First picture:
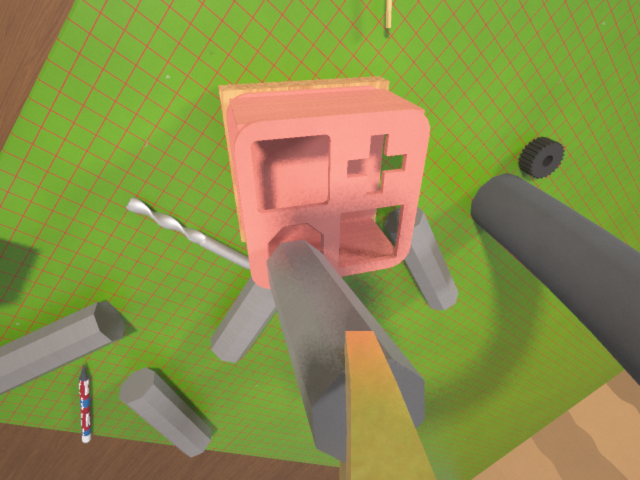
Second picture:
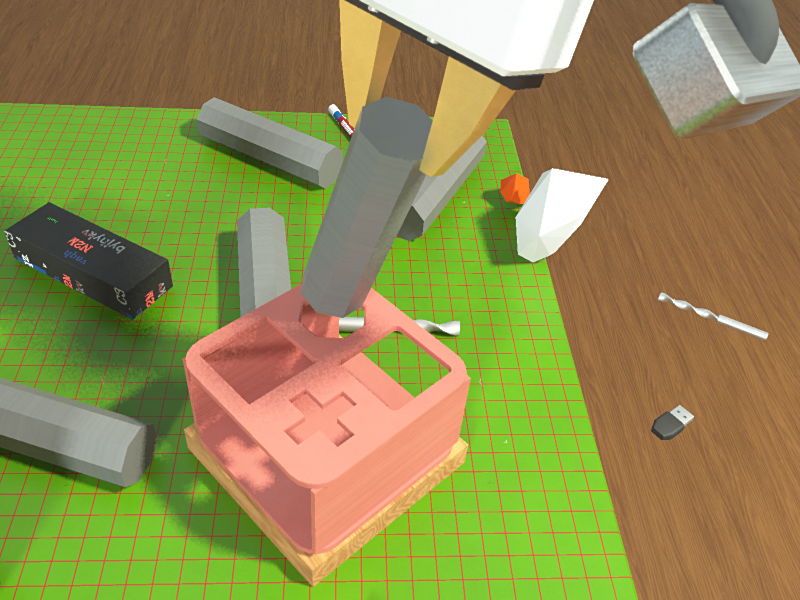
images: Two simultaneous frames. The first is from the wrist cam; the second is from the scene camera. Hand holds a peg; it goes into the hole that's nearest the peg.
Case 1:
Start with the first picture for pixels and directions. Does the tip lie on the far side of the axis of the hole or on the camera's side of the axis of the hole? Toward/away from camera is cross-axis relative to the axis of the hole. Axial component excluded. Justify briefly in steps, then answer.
The first picture: tip at [295, 267], hole at [296, 249]
The second picture: tip at [333, 289], hole at [332, 313]
Let g be the gap along the axis, d the offset away from the first picture's camera, and s the offset to the right in the first picture
s ≈ -4.9 mm
In the first picture it looks 10.8 mm out along the axis: 0.6 g + 0.8 d + 0.01 s = 10.8
In the second picture it looks -0.1 mm across the axis (right is positive): -0.82 d - 0.58 s = -0.1
Solving: g = 13.3 mm, d = 3.6 mm
Answer: Far side
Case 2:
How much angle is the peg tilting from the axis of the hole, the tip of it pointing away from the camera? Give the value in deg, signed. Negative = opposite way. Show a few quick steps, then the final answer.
If it were straight, the peg would be seen about 40° from end-on
It's seen about 22° from end-on
Its tail end leans 40 - 22 = 18° towards the camera, so its tip points away from the camera
Answer: 18
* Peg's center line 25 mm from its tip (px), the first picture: [302, 282]
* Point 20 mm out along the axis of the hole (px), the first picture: [303, 267]
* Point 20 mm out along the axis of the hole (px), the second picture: [333, 288]
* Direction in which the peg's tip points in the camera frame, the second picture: [-0.29, 0.52, 0.80]
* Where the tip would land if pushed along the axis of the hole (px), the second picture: [332, 305]
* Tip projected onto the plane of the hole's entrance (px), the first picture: [290, 255]
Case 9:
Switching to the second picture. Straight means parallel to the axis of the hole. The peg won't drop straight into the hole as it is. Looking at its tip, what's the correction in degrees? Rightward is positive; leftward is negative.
+12°
